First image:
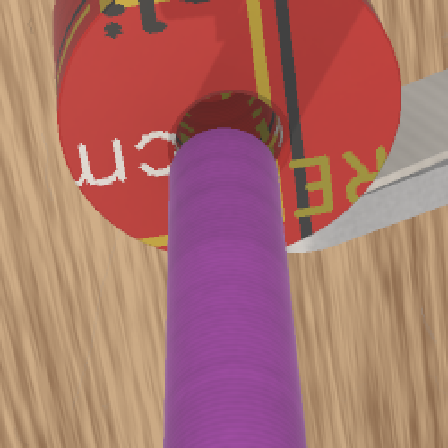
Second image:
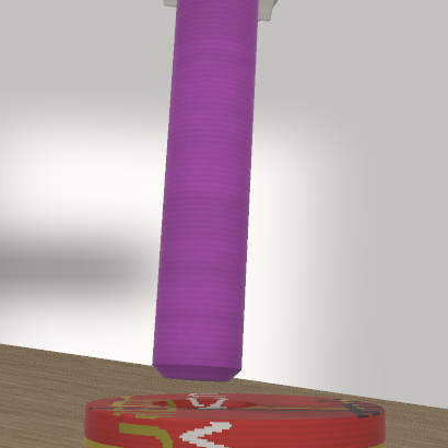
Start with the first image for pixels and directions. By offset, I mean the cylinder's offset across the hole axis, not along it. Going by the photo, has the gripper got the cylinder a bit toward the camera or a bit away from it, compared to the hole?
A bit away from the camera, 0.9 mm.
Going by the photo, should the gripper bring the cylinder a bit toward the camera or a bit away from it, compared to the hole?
A bit toward the camera, 0.9 mm.
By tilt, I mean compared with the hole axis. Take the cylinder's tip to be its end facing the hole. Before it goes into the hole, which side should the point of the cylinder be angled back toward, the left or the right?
It should be angled back toward the left.
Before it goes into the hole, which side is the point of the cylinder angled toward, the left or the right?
It's angled toward the right.
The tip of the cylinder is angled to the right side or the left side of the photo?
It is angled to the right side.
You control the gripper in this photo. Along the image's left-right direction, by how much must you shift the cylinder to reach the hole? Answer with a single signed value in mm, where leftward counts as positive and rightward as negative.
-1.2 mm
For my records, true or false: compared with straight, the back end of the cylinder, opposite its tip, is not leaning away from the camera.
True
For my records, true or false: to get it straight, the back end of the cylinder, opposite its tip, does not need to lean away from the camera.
False
